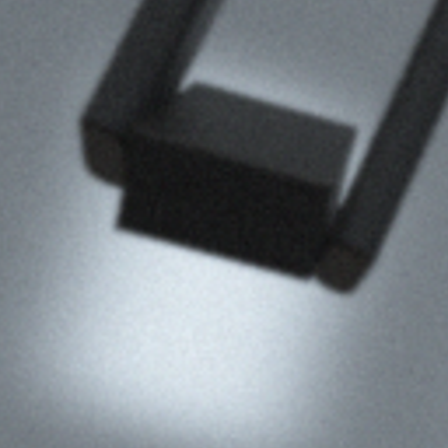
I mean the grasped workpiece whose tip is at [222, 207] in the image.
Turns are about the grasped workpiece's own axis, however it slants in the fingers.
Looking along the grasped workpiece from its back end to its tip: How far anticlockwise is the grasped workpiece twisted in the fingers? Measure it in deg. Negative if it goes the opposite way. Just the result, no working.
-10.7
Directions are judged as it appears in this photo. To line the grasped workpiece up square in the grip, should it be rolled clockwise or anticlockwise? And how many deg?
10.7° clockwise
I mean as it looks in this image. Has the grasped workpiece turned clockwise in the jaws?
no
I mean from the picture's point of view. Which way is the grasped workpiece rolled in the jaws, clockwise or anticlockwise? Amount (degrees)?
10.7° anticlockwise
